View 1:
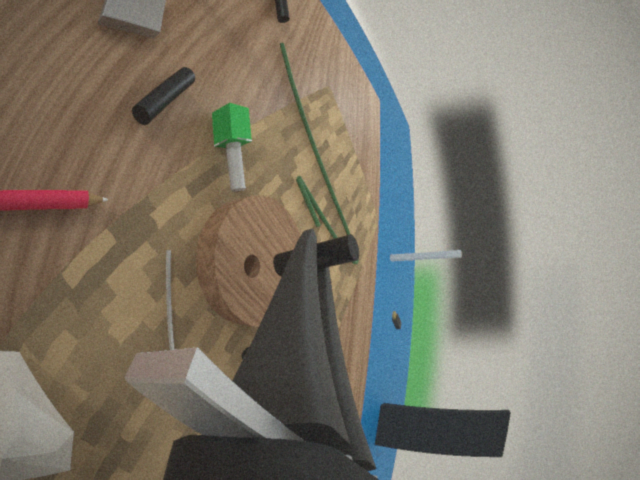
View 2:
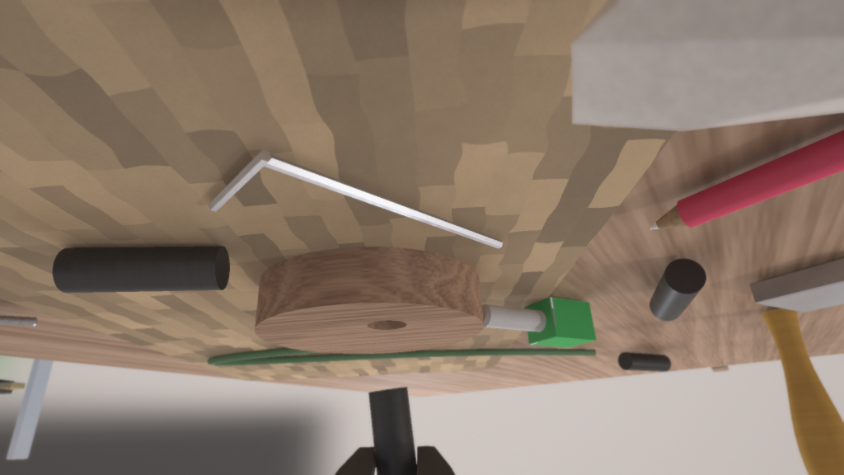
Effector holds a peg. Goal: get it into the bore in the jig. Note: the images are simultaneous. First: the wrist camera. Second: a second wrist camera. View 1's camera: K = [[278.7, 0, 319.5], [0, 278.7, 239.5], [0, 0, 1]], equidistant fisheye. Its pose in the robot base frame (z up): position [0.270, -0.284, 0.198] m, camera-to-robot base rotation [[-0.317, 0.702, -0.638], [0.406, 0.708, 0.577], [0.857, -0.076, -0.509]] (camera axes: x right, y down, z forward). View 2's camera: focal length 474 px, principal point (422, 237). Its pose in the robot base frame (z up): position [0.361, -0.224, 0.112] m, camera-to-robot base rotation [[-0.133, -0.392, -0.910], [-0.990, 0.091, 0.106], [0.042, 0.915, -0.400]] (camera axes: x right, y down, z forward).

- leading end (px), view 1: (280, 265)
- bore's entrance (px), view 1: (252, 266)
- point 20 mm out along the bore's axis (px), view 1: (275, 265)
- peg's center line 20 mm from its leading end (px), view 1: (309, 258)
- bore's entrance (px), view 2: (387, 325)
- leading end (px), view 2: (387, 389)
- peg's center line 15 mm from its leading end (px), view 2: (392, 433)
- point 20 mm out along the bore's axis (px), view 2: (387, 379)
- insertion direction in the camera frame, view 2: [-0.04, -0.92, 0.40]
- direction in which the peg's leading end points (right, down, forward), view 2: [-0.14, -0.96, 0.26]
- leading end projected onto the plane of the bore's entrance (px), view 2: (387, 325)
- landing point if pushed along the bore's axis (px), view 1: (252, 265)

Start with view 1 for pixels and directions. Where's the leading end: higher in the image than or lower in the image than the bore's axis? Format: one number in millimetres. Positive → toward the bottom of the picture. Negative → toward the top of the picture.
0

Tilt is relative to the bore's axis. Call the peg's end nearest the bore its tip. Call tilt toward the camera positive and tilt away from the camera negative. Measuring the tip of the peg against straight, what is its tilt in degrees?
+3°

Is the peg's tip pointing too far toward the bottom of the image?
Yes

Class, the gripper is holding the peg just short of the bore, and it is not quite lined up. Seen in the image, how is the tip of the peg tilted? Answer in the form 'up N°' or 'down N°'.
down 9°
